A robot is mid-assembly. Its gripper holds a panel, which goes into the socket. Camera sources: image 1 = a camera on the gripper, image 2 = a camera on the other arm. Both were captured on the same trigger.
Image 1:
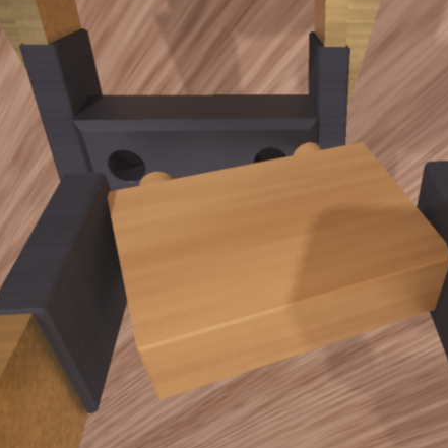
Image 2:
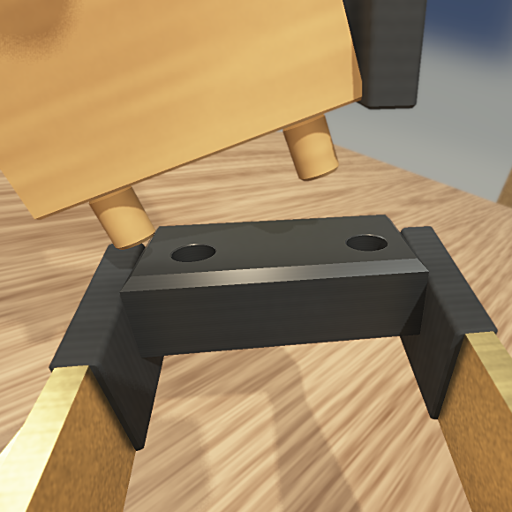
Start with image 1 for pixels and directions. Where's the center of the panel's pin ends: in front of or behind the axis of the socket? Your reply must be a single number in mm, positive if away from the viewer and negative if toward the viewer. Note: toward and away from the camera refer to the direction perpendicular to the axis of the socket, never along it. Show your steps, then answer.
Image 1: leading end at (235, 169), socket at (200, 165)
Image 2: leading end at (227, 208), socket at (282, 247)
Let g be the gap along the axis, d the offset away from image 1's camera, and s the offset to the right in image 1
s ≈ 7.9 mm
In image 1 it looks -0.7 mm out along the axis: 0.5 g + 0.86 d - 0.06 s = -0.7
In image 2 it looks 7.0 mm out along the axis: 0.92 g + 0.39 d + 0.07 s = 7.0
Solving: g = 9.4 mm, d = -5.8 mm
So: -5.8
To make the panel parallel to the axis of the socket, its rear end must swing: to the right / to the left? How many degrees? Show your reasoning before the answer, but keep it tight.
Leading end at (235, 169)
30 mm back along its center line: (280, 261)
If it were straight, that would be at (230, 256)
The difference has a component of 51.3 px to the right
At about 5.64 px/mm, that's 51.3 / 5.64 = 9.1 mm
Its rear end leans asin(9.1 / 30) = 18° that way, so its leading end points to the left
So: left, 18 degrees
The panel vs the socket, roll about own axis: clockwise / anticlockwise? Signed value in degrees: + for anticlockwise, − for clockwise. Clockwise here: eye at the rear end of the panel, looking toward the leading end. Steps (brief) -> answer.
Across its leading end, its midline runs from (139, 188) to (320, 152)
Matched to the socket, that would run from (139, 186) to (320, 153)
So it's rolled about 1° anticlockwise
So: +1
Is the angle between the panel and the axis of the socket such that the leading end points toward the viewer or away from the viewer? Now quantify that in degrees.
toward, 2 degrees
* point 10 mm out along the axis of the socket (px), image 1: (196, 187)
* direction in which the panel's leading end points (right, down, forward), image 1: [-0.39, -0.69, 0.60]
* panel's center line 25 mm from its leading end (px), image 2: (153, 40)
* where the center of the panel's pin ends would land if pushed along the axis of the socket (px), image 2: (234, 258)
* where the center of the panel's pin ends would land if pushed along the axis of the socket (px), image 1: (236, 149)
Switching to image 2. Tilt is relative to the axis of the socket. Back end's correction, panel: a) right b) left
a
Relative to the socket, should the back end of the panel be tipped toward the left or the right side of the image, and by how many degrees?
Toward the right side, 17 degrees
